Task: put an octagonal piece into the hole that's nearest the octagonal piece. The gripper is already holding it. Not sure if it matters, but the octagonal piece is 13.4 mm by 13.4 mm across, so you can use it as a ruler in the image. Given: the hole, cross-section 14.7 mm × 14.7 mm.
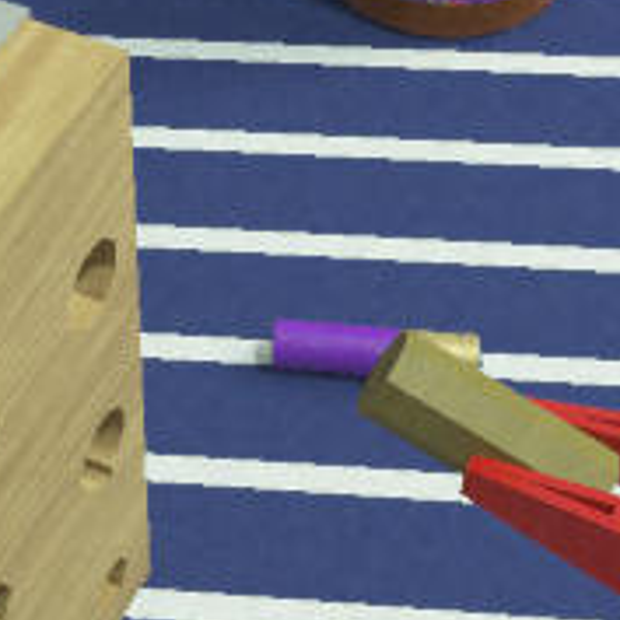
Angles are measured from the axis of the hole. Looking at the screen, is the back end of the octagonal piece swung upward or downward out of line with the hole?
downward

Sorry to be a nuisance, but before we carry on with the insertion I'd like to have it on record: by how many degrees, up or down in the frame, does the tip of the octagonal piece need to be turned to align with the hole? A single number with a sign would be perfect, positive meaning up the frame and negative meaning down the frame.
-11°

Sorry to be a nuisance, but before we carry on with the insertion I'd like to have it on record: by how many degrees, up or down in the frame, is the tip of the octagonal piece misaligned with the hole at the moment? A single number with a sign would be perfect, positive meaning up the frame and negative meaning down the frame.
+11°

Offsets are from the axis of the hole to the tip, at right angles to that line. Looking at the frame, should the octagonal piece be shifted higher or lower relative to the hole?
Lower

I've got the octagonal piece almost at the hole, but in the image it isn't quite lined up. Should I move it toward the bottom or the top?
bottom

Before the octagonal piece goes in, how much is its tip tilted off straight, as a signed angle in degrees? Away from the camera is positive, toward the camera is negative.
-22°

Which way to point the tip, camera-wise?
Away from the camera.

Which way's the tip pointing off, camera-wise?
Toward the camera.
